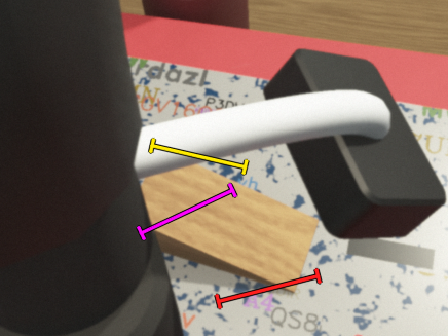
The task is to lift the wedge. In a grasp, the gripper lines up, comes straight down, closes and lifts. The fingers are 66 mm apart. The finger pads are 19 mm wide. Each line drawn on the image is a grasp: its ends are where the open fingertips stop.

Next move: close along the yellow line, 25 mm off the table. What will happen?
A finger catches its edge, and pushes it aside.
